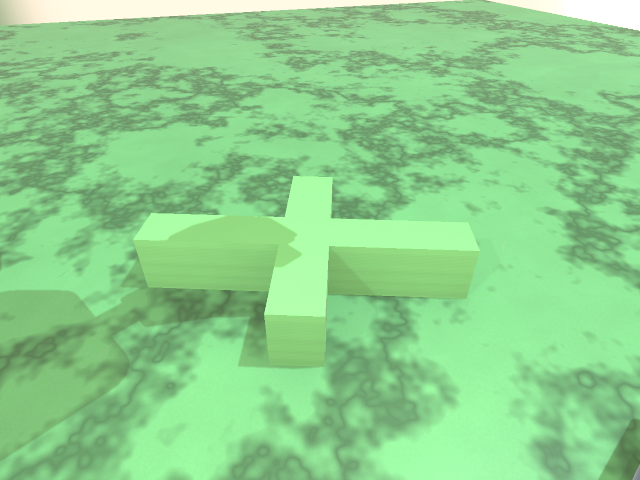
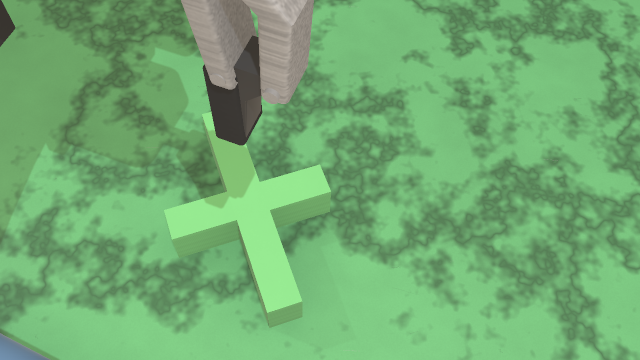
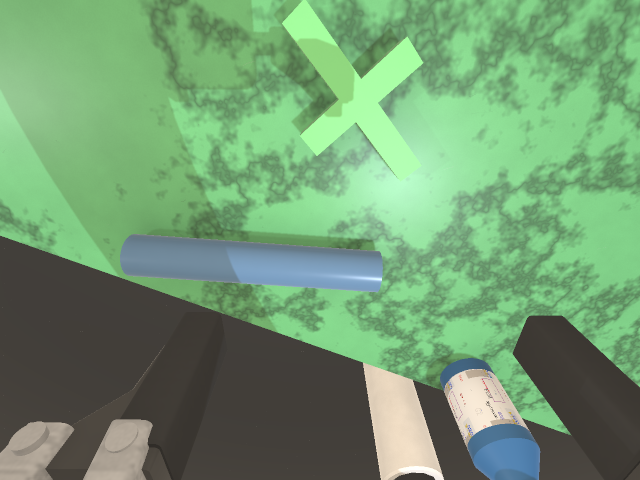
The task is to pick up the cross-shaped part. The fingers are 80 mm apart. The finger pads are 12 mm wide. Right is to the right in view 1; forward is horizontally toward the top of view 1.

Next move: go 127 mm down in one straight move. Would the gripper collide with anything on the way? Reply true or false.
false
